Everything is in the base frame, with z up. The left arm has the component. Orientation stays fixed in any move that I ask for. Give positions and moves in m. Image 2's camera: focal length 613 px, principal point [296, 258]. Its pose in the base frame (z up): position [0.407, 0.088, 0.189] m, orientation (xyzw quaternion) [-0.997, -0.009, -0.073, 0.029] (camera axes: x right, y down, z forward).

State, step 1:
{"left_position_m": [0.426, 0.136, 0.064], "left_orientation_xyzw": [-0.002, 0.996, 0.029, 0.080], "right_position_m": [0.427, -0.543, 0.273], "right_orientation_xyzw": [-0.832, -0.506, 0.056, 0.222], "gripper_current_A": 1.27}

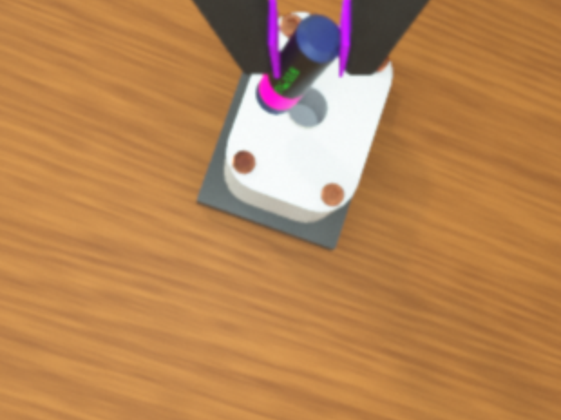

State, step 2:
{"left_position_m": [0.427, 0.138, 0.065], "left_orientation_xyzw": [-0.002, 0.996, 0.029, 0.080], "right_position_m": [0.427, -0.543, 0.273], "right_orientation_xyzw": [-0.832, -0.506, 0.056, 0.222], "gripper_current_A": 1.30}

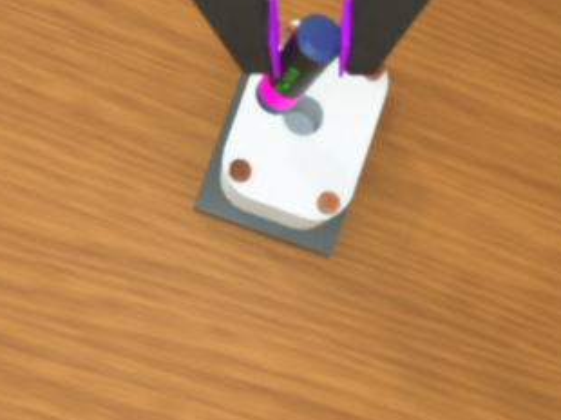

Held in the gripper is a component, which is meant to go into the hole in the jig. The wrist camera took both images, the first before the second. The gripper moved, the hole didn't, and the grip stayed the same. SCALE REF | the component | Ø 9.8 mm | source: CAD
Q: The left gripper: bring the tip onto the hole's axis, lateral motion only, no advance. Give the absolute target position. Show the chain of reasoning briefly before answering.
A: Now at [0.427, 0.138, 0.065]
Move by [0.010, 0.000, 0.000]
x: 0.427 + 0.010 = 0.437
y: 0.138 + 0.000 = 0.138
z: 0.065 + 0.000 = 0.065
=> [0.437, 0.138, 0.065]
